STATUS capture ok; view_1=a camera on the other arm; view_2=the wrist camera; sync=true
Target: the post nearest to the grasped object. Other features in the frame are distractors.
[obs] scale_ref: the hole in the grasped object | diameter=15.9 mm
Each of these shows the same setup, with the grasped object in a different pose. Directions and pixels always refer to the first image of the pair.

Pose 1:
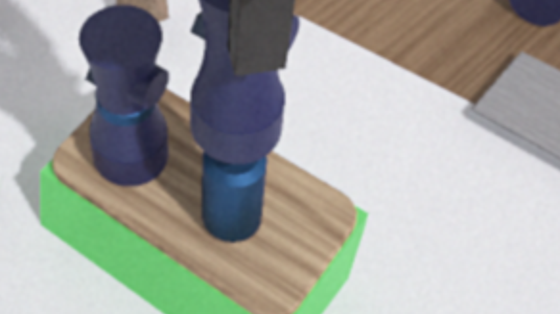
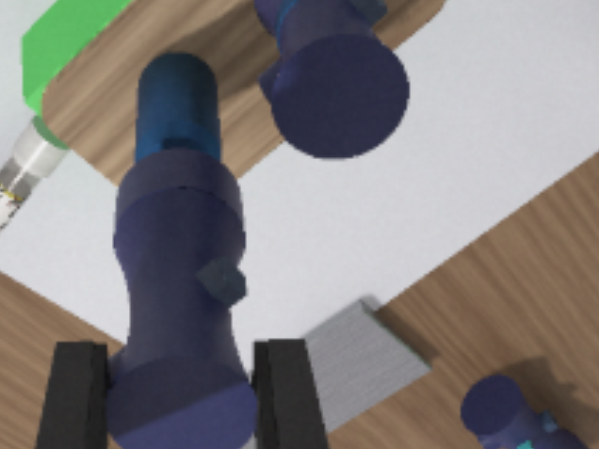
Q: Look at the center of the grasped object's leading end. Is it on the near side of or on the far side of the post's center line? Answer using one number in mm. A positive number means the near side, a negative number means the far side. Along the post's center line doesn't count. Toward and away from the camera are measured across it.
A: 0

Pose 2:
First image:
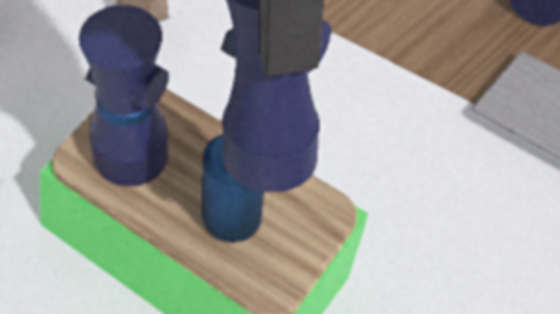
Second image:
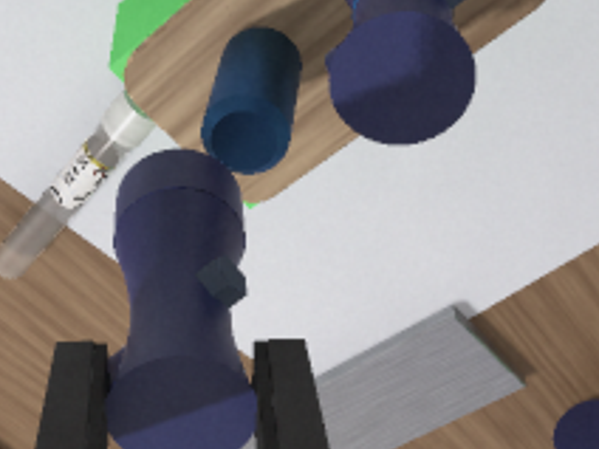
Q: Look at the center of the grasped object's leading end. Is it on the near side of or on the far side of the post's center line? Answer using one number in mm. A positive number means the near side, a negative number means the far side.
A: 7
